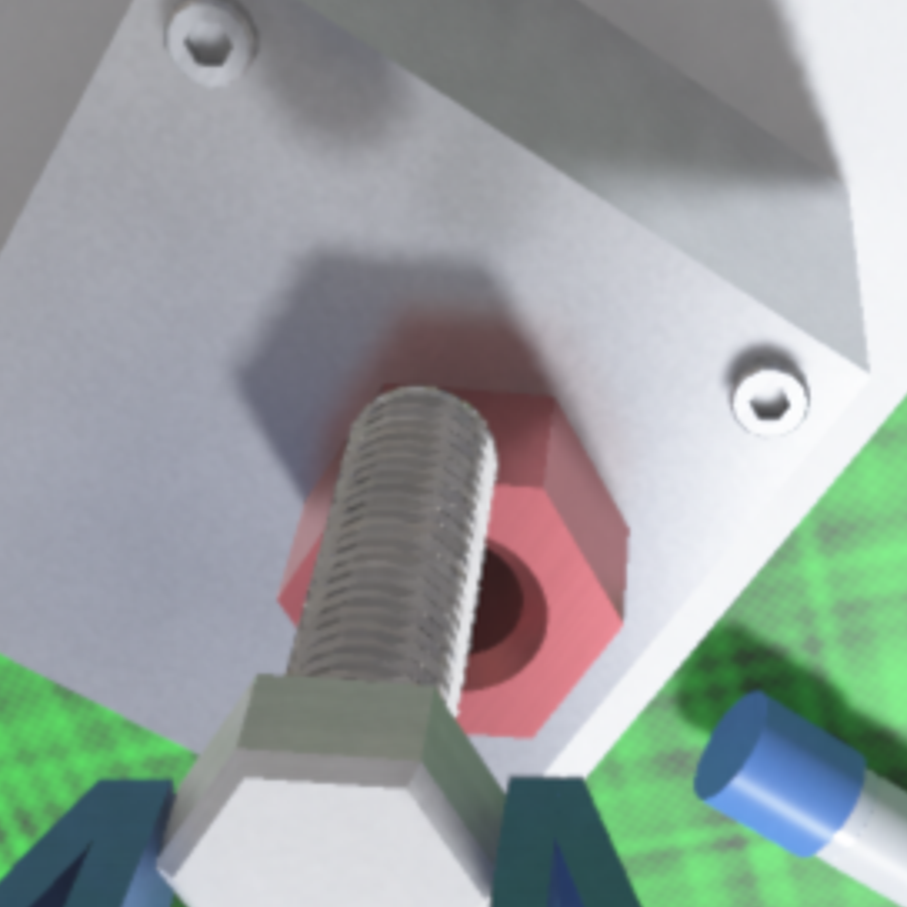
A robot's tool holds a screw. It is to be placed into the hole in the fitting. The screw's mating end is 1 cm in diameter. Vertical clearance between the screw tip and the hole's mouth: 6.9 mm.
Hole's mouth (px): [450, 612]
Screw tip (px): [423, 450]
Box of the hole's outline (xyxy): [380, 552, 521, 670]
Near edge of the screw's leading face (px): [434, 387]
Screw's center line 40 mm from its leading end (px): [343, 824]
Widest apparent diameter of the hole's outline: 142 px
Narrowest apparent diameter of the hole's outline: 117 px
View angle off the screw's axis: 30°
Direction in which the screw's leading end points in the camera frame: [0.00, -0.63, 0.78]
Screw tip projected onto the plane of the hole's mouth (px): [433, 401]
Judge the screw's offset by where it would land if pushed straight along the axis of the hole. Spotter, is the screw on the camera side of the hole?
Yes
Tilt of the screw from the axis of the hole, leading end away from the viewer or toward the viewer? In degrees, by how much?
0°
